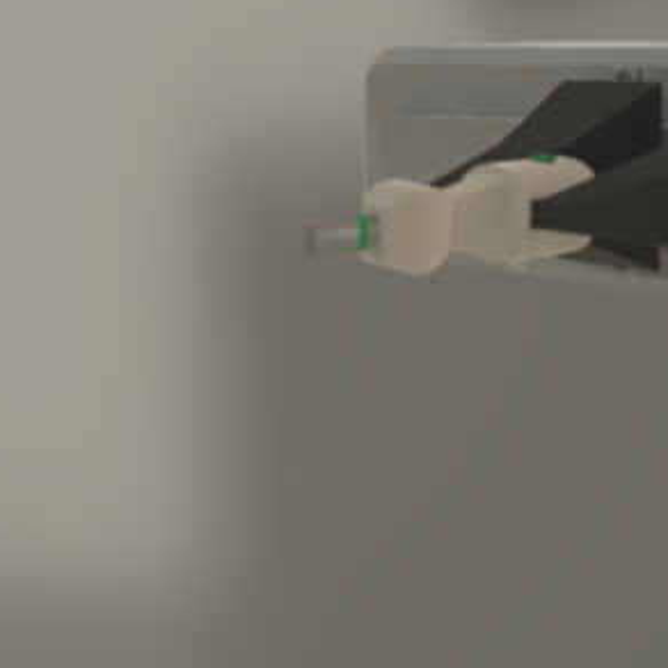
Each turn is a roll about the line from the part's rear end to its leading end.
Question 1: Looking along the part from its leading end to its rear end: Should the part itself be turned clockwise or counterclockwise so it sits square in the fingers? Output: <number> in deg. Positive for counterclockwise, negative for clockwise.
6.1
